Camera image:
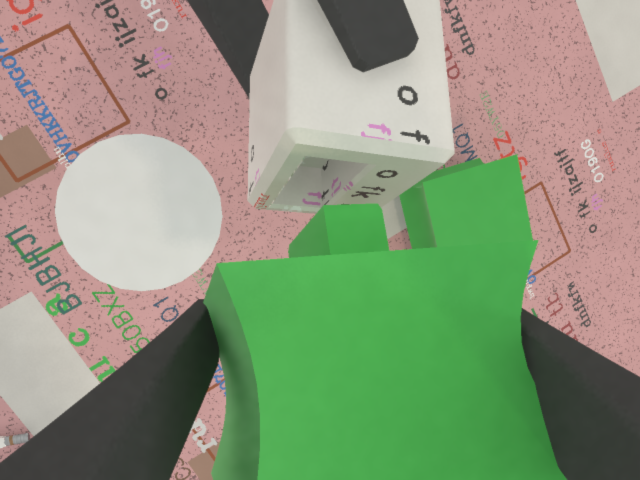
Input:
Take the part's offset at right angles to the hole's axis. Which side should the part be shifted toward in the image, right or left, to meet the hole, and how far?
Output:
Left, 3 mm
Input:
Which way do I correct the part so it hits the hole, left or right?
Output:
left
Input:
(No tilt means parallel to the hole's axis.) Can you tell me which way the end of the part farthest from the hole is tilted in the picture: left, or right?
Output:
Right
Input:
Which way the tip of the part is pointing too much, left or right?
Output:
It points too much to the left.
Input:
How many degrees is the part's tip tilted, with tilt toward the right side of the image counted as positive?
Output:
-7°
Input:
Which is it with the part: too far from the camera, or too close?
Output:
Too close to the camera, 7 mm.
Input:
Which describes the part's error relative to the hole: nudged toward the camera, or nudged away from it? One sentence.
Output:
It's nudged toward the camera.
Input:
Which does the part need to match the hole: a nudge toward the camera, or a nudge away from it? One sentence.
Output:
It needs a nudge away from the camera.
